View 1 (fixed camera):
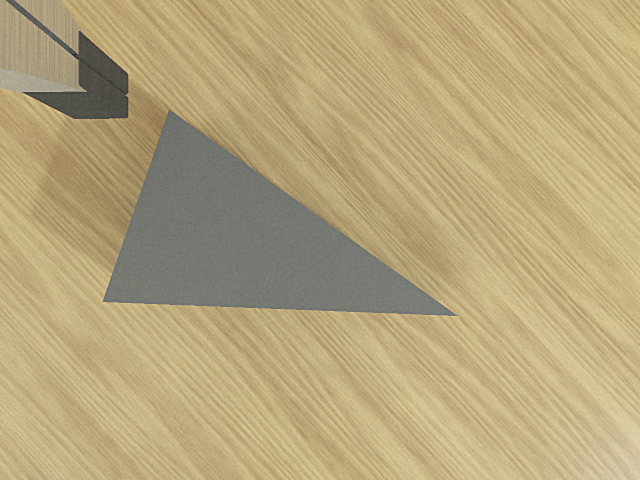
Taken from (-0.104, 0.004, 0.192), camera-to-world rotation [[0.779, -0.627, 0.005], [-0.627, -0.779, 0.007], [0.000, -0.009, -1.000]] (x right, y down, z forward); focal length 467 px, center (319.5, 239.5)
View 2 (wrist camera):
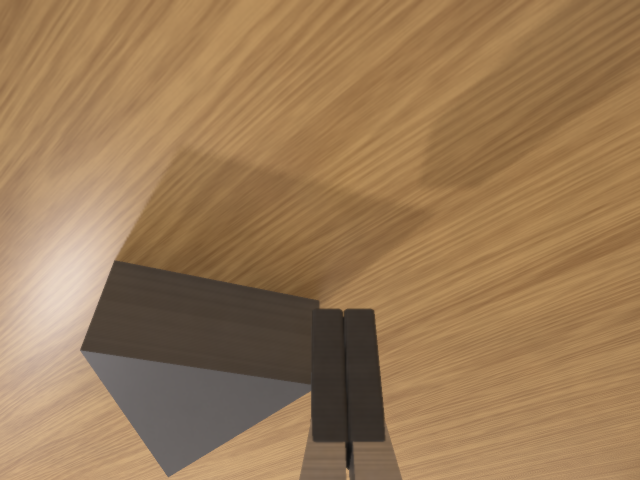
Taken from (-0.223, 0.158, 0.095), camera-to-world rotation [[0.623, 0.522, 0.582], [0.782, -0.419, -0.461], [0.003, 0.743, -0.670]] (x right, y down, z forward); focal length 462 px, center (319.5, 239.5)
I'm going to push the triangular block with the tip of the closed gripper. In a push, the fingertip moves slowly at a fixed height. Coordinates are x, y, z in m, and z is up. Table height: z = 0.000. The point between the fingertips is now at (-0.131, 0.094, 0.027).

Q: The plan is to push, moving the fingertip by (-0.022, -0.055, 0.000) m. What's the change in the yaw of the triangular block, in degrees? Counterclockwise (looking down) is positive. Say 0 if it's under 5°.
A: 20

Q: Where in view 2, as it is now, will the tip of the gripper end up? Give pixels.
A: (154, 358)

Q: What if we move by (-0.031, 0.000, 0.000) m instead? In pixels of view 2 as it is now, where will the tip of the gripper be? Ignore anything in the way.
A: (264, 274)

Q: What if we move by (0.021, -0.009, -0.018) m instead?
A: (356, 316)

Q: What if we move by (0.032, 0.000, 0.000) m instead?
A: (401, 369)

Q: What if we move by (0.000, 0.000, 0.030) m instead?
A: (346, 440)

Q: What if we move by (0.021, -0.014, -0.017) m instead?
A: (344, 323)

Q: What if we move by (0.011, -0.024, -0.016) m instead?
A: (303, 323)

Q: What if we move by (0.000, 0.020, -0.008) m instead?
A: (399, 278)
